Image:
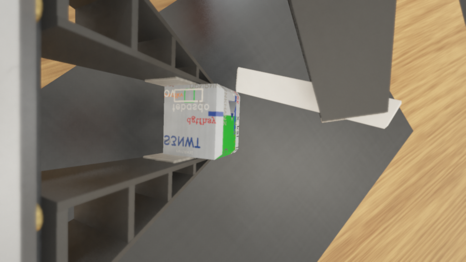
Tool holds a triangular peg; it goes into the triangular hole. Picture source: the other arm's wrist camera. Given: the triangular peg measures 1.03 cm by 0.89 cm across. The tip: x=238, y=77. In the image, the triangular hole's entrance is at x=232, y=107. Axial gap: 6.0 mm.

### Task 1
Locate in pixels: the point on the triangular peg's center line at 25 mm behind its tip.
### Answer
x=299, y=91
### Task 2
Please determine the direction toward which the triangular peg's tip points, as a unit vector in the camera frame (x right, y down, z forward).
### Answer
[-0.91, -0.29, 0.31]
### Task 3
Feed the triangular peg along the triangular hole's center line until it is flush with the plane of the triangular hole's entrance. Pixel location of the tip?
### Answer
x=225, y=78
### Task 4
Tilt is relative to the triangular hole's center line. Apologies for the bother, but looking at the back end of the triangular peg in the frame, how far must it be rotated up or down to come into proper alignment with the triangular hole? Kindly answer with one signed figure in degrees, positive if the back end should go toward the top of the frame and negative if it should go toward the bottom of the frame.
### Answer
+14.1°
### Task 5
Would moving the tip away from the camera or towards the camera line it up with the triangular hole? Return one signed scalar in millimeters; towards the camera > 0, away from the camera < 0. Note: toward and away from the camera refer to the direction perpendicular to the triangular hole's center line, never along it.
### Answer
-7.4
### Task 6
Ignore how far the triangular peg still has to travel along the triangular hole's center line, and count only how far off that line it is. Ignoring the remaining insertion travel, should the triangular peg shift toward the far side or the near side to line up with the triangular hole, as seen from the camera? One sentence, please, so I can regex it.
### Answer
It should shift toward the far side.
